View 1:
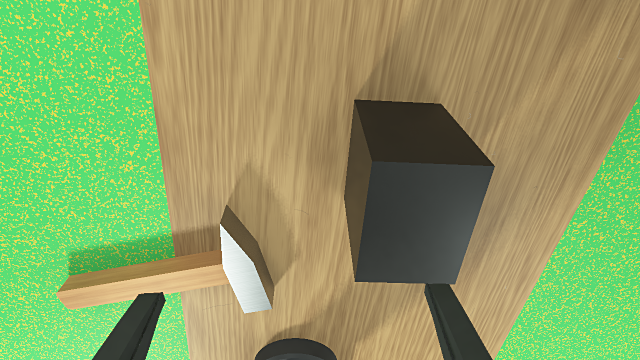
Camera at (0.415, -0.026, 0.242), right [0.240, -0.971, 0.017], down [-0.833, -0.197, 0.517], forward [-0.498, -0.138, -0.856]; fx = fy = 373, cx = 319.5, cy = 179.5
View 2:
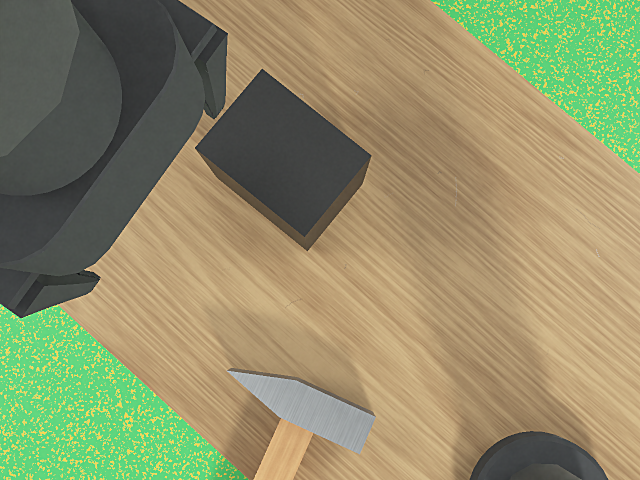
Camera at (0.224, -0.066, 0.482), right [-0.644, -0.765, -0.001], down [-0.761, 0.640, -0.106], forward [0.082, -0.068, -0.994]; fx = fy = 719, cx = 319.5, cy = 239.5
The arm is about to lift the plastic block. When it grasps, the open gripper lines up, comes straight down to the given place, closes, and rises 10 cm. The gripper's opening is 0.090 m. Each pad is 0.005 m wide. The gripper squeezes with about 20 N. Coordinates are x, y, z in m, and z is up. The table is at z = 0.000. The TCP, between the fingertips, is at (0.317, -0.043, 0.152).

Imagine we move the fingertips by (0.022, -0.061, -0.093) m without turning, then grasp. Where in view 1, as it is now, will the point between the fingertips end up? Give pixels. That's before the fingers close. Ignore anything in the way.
(417, 151)

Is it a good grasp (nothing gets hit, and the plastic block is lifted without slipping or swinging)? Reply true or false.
true
